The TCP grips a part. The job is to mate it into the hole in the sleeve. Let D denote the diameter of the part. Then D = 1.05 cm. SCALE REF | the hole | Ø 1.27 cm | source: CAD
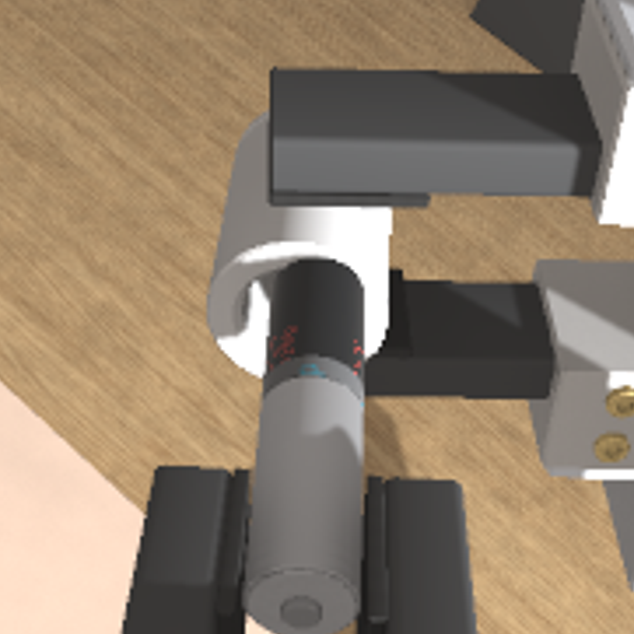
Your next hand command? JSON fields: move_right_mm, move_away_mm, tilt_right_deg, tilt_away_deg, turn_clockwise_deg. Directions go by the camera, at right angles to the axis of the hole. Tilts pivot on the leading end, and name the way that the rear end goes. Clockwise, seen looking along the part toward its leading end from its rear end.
{"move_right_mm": -2.2, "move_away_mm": 4.4, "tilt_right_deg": -2, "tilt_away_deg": -1, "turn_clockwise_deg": 0}
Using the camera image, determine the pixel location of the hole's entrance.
[296, 318]
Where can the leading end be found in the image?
[318, 291]
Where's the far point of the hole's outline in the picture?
[292, 360]
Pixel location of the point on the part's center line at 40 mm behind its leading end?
[303, 570]
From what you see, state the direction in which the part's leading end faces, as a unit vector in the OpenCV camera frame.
[0.05, -0.69, 0.72]
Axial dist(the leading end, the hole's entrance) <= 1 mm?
yes
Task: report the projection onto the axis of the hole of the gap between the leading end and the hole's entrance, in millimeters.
0.3 mm
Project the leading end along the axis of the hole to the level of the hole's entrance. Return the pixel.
[318, 290]
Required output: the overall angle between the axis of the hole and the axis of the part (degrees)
2.0°
